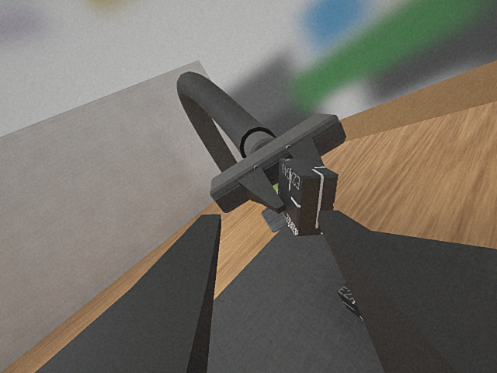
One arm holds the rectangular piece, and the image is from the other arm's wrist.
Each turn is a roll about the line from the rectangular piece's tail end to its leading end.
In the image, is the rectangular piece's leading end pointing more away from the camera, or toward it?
Toward
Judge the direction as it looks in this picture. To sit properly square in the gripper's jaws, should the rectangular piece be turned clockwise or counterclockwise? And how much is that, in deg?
31° counterclockwise
